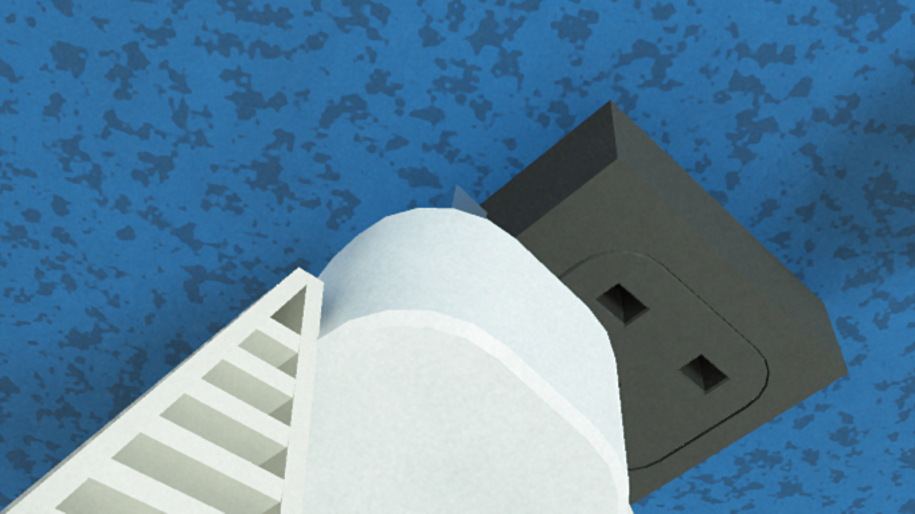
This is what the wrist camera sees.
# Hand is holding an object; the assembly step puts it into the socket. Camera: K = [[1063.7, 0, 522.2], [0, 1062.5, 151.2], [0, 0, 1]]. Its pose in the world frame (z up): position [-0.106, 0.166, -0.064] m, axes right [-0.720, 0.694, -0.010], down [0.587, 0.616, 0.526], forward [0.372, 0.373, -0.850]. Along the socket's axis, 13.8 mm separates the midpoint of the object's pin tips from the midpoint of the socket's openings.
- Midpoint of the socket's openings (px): (622, 368)
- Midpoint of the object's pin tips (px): (469, 293)
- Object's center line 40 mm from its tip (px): (445, 456)
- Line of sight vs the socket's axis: 43°
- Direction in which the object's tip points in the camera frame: [0.02, -0.35, 0.93]
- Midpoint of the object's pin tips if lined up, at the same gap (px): (627, 426)
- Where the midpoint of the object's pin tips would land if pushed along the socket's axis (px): (474, 238)
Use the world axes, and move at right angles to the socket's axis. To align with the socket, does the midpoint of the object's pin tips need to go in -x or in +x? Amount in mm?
+x, 1.3 mm
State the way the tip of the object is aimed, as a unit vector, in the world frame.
[0.12, 0.15, -0.98]
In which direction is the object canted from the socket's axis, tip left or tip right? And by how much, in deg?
Right, 1°
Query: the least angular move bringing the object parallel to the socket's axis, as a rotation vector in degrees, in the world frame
[-8, 7, 0]
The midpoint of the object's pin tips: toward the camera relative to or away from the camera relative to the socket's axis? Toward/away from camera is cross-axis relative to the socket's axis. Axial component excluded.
Toward
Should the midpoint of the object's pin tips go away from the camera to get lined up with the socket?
Yes
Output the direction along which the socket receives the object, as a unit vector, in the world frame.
[0.00, 0.00, -1.00]
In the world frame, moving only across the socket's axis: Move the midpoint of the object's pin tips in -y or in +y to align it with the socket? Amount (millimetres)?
+y, 38.0 mm
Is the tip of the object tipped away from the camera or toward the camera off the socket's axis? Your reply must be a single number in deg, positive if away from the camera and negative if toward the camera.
11
